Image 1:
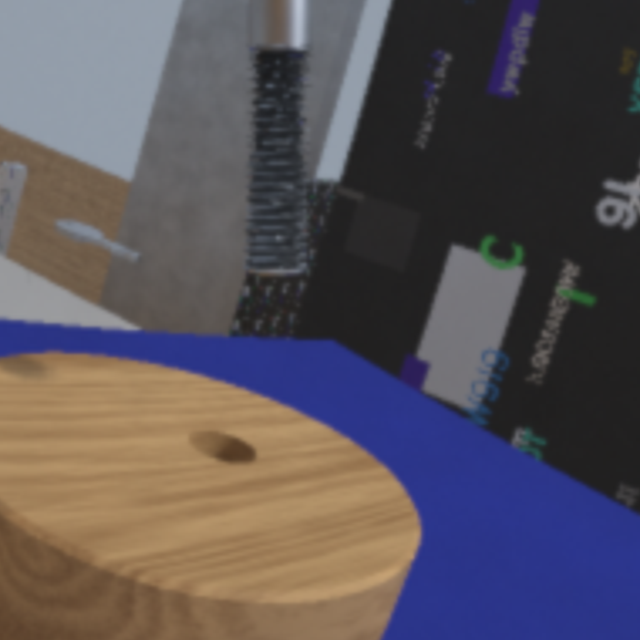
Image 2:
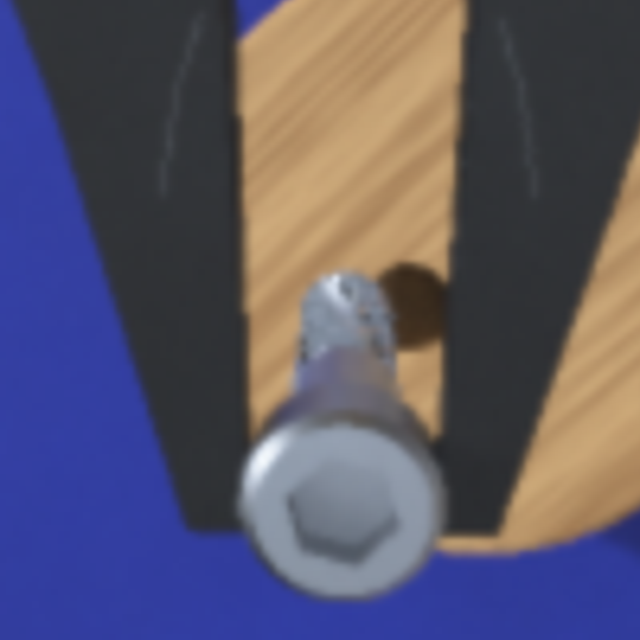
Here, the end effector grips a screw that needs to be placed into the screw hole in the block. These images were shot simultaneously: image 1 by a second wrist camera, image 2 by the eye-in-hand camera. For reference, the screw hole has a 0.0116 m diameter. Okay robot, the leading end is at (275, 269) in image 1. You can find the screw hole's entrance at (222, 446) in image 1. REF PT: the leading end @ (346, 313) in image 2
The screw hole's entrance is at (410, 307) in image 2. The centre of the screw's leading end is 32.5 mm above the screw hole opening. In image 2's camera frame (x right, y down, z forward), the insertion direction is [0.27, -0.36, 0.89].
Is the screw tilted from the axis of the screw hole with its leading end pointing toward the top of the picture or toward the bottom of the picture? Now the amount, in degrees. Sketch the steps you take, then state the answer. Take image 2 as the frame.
Leading end at (346, 313)
50 mm back along its center line: (344, 450)
If it were straight, that would be at (190, 414)
The difference has a component of 31.3 px toward the bottom of the picture
At about 11.64 px/mm, that's 31.3 / 11.64 = 2.7 mm
Its back end leans asin(2.7 / 50) = 3° that way, so its leading end points toward the top of the picture
Answer: Up, 3°
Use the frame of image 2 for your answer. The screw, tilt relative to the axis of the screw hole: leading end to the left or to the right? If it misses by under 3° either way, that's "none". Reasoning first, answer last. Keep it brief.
Leading end at (346, 313)
50 mm back along its center line: (344, 450)
If it were straight, that would be at (190, 414)
The difference has a component of 147.8 px to the right
At about 11.49 px/mm, that's 147.8 / 11.49 = 12.9 mm
Its back end leans asin(12.9 / 50) = 15° that way, so its leading end points to the left
Answer: Left
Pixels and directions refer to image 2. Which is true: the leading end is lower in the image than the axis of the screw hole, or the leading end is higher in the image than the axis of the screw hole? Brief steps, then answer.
Leading end at (346, 313), screw hole at (410, 307)
Gap along the axis ≈ 32.5 mm
Pushed straight in, it lands at (414, 270)
Its miss has a component of 37.6 px toward the top of the picture
Scale that way ≈ 7.8 px/mm
Offset = 37.6 / 7.8 = 4.8 mm
Answer: Higher
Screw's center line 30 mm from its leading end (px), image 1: (279, 71)
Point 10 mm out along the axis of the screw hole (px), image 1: (239, 392)
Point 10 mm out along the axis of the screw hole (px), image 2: (391, 321)
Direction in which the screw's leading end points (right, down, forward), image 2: [0.02, -0.43, 0.90]
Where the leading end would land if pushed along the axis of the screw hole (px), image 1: (218, 457)
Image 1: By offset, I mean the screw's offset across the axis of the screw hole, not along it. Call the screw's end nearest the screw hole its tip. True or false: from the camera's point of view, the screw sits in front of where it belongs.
True
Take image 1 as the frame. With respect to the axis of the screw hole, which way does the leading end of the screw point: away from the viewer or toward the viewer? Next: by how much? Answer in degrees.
Toward, 2°
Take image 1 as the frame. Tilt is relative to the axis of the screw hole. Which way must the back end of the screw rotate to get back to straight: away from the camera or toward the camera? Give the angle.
Toward the camera, 2°
